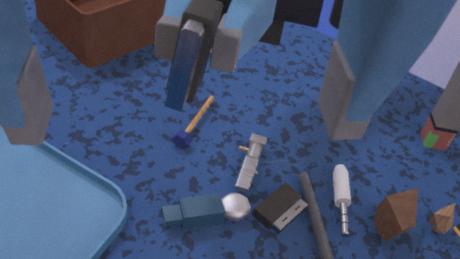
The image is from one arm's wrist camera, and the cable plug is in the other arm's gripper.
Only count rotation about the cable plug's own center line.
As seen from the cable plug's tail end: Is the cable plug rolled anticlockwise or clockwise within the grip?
Anticlockwise
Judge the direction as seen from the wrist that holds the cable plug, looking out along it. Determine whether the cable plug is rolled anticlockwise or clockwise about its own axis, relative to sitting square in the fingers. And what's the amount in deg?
Anticlockwise, 8 degrees
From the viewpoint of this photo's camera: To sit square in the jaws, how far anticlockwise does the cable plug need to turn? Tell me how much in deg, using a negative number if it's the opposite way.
8
